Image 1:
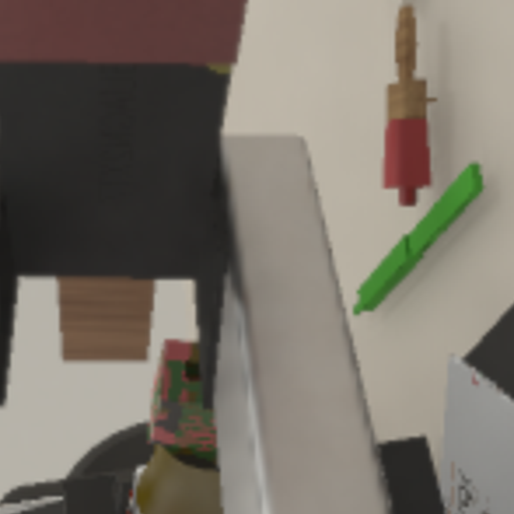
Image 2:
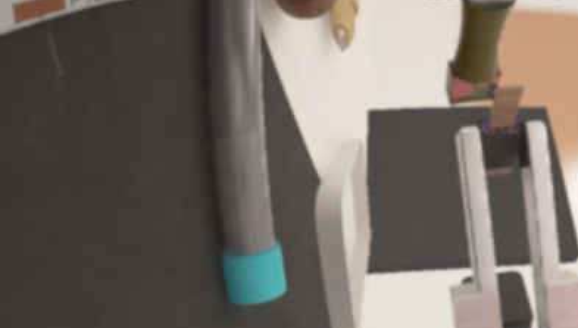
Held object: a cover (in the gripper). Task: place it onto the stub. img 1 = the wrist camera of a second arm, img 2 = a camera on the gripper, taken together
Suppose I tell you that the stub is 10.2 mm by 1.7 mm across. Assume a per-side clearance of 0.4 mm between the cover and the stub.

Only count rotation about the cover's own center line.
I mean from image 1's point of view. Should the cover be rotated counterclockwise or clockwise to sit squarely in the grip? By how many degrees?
Counterclockwise, 13°
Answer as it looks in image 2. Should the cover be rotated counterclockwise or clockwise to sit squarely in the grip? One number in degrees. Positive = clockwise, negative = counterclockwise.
13
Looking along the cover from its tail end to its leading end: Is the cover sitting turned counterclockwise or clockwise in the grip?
Counterclockwise
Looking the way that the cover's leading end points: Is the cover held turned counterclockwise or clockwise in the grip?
Counterclockwise
